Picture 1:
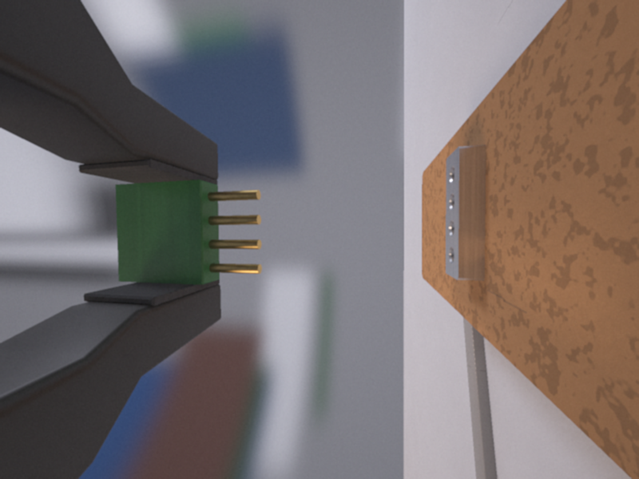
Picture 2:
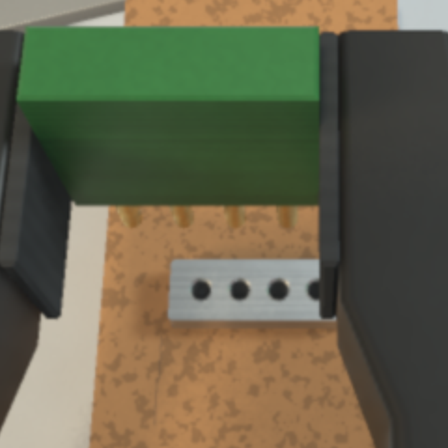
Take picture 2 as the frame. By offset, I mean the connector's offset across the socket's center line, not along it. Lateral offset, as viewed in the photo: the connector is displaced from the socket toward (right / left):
Left
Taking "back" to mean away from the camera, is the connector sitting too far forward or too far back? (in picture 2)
too far forward
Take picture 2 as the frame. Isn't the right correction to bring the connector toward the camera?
No
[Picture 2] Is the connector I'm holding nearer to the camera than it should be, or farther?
It's nearer than it should be.
